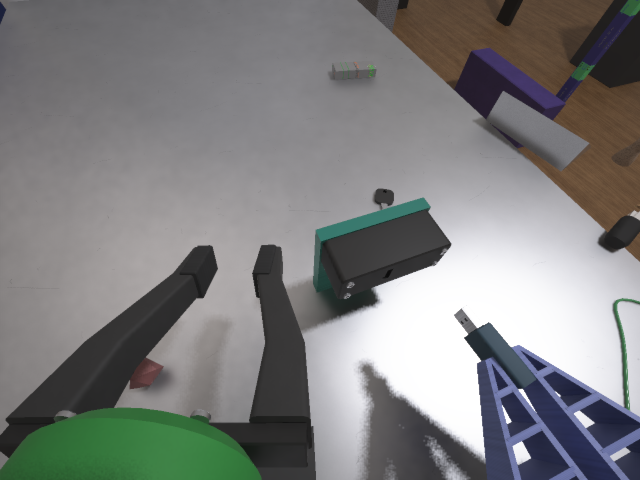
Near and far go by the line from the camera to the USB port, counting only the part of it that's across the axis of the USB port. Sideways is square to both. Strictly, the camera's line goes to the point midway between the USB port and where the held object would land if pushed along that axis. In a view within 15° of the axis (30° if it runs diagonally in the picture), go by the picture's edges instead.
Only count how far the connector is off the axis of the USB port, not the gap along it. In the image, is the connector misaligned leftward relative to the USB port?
No

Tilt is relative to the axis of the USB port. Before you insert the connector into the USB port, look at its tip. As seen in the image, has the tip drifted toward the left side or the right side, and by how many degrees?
The left side, 5.9 degrees

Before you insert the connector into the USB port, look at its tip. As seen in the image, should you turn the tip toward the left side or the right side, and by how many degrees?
The right side, 5.9 degrees
